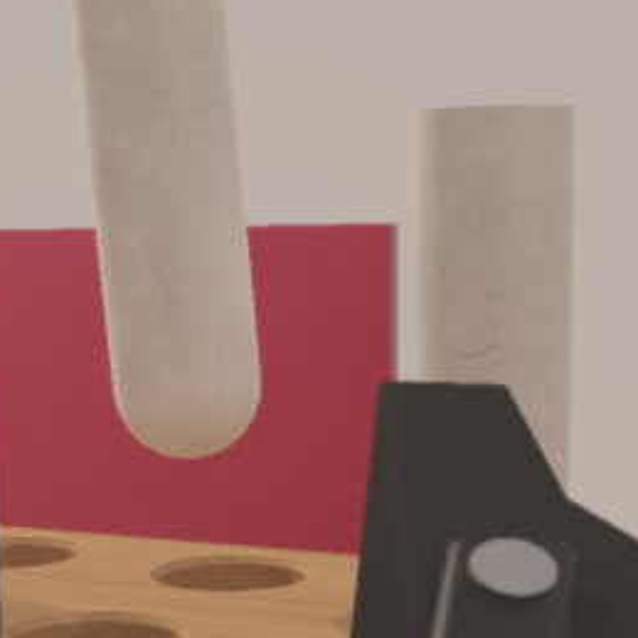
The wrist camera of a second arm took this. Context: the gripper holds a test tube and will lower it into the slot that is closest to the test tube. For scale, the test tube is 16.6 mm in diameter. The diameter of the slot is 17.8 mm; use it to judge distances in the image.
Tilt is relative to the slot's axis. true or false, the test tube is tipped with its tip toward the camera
false
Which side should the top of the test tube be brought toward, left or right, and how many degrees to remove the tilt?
Right, 5°
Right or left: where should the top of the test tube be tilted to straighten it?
right
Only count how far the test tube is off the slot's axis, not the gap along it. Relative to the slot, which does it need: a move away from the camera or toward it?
away
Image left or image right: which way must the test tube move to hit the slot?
Image right
